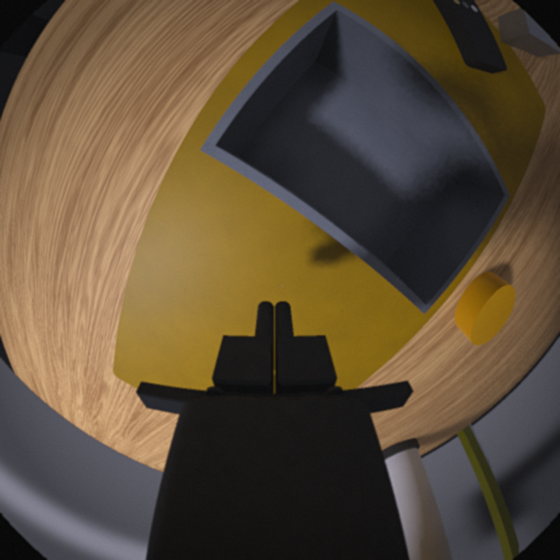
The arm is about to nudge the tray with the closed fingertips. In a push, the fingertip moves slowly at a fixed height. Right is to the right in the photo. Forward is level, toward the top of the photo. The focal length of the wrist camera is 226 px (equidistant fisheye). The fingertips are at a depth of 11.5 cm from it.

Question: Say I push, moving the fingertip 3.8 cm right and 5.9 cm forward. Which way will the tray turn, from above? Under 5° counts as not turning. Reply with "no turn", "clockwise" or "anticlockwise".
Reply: no turn

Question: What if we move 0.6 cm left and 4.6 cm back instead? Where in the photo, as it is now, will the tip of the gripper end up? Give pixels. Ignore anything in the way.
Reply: (266, 369)

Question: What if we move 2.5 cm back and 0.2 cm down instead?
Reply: (274, 342)

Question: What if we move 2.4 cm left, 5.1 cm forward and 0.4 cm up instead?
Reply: (216, 211)
